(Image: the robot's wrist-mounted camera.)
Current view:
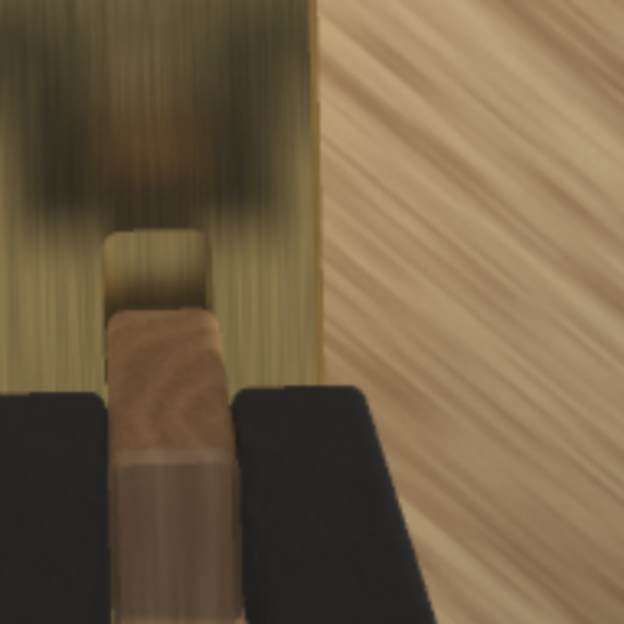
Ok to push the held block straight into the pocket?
Yes. It's lined up and straight, so slide it straight in.
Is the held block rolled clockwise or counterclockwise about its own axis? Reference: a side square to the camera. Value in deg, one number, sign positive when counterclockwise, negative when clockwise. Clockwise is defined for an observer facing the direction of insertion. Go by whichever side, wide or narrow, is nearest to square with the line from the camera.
-3
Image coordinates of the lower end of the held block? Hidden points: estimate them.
(164, 391)
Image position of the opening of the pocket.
(158, 313)
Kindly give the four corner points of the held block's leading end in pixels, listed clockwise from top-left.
(114, 314), (210, 312), (213, 468), (118, 470)
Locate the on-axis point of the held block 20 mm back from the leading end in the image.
(175, 541)
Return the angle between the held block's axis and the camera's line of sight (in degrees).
30°
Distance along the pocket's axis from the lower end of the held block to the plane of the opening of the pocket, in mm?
13.8 mm
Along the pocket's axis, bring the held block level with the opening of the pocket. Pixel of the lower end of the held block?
(158, 311)
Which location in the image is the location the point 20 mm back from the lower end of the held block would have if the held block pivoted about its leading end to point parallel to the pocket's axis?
(175, 541)
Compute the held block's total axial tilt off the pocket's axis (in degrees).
0°
